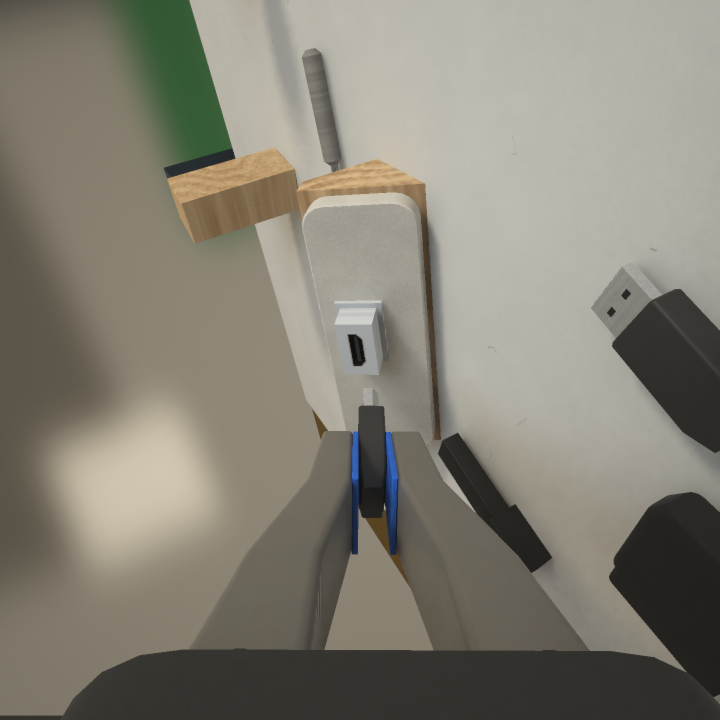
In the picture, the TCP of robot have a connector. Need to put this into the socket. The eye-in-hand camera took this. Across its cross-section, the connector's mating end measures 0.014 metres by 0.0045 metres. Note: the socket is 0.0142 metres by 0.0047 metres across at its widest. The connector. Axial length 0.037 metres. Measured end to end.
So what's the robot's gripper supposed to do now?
Tilt the connector's tail end 10 deg left and 4 deg away from the camera, pivoting on its leading end. Turn it 8 deg counterclockwise, as seen from its tail end. Shift the connector 8.7 mm left and 5.6 mm away from the camera. Then push it straight in.
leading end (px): [370, 404]
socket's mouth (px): [357, 350]
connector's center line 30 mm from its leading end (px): [372, 482]
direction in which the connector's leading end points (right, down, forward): [0.00, -0.62, 0.78]
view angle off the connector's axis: 43 deg
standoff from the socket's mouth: 29.8 mm
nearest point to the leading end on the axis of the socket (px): [340, 409]
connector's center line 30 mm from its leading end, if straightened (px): [351, 482]
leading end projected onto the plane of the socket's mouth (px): [384, 345]
